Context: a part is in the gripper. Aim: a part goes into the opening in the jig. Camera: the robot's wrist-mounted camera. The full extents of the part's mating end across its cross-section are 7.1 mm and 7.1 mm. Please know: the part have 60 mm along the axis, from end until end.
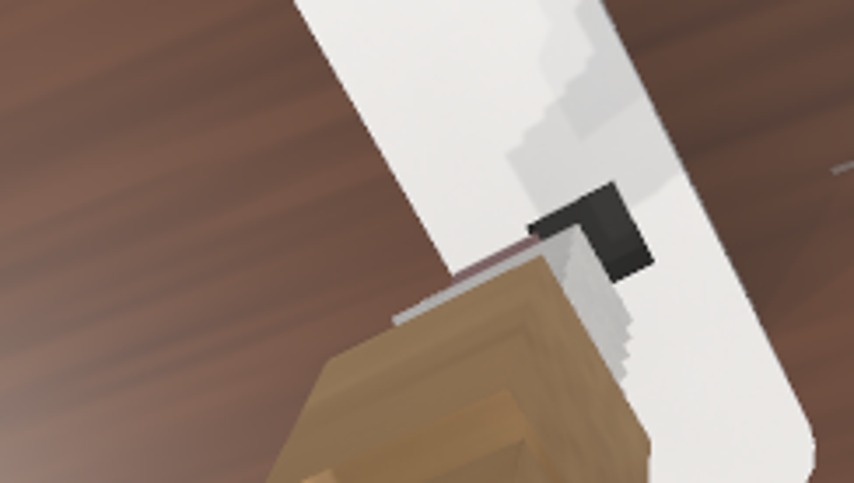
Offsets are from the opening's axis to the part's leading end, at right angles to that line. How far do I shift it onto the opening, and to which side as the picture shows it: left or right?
6 mm to the right
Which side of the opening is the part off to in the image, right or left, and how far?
Left, 6 mm
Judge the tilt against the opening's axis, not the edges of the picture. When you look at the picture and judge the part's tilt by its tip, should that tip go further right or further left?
The tip should go further left.
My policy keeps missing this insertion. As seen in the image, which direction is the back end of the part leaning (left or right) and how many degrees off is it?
Left, 7 degrees
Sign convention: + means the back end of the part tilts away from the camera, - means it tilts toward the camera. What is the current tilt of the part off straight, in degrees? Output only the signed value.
+3
